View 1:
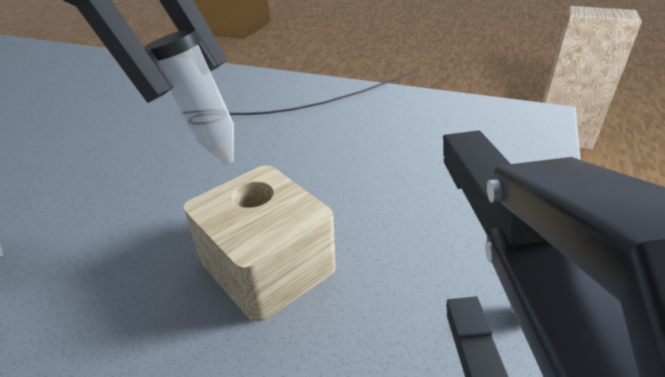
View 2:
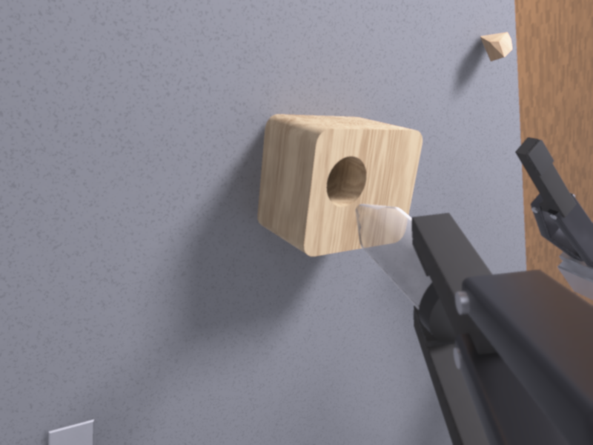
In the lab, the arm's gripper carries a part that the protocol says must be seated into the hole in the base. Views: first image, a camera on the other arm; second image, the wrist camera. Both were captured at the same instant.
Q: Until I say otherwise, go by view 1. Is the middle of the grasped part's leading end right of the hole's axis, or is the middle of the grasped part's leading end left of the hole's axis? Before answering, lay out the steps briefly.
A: Tip at [229, 162], hole at [252, 194]
Gap along the axis ≈ 21.3 mm
Pushed straight in, it lands at [235, 191]
Its miss has a component of 16.5 px left
Scale that way ≈ 1.74 px/mm
Offset = 16.5 / 1.74 = 9.5 mm
Final answer: Left
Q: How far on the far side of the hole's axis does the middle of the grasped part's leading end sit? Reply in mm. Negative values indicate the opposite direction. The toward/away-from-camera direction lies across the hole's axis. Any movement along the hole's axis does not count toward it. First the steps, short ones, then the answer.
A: View 1: tip at [229, 162], hole at [252, 194]
View 2: tip at [360, 209], hole at [347, 181]
Let g be the gap along the axis, d the offset away from view 1's camera, and s the offset to the right in view 1
s ≈ -9.5 mm
In view 1 it looks 20.1 mm out along the axis: 0.79 g + 0.61 d + 0.01 s = 20.1
In view 2 it looks 10.0 mm out along the axis: 0.69 g - 0.72 d + 0.08 s = 10.0
Solving: g = 21.3 mm, d = 5.5 mm
Final answer: 5.5
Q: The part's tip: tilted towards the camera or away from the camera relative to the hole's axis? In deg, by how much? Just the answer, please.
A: 8° towards
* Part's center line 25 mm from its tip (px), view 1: [210, 122]
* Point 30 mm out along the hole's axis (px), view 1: [244, 150]
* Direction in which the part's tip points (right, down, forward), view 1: [0.28, 0.80, 0.53]
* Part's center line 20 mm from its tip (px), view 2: [384, 231]
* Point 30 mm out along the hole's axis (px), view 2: [392, 199]
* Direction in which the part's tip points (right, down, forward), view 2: [-0.34, -0.46, 0.82]
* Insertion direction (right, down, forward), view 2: [-0.55, -0.32, 0.77]
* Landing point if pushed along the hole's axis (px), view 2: [330, 195]
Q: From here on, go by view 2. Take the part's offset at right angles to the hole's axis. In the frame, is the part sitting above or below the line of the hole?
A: Below
